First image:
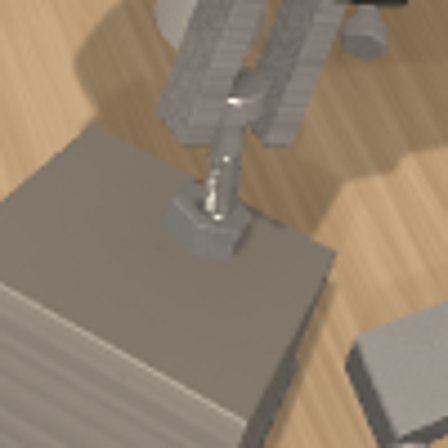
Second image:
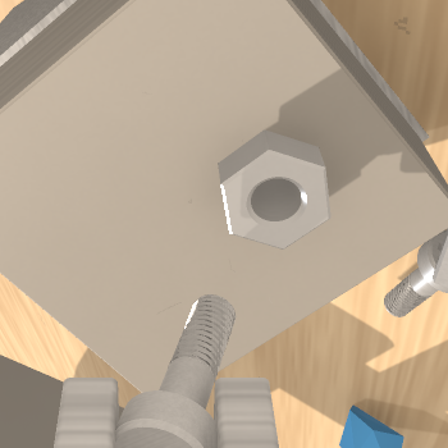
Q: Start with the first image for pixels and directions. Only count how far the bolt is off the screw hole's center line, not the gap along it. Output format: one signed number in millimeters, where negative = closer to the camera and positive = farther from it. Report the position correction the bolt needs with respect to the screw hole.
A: 14.6
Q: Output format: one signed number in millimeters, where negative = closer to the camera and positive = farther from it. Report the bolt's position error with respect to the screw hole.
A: -14.6
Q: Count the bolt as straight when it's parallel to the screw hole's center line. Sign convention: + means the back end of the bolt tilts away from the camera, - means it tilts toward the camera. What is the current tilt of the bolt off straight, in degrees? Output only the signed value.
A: -11
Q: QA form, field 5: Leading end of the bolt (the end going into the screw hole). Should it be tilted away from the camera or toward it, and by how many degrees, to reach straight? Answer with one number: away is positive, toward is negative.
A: -11°
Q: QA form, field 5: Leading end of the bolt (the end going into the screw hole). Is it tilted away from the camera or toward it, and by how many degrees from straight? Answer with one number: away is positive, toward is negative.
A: 11°
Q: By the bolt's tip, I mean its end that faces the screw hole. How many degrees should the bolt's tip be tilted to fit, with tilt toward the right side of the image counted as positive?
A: -13°
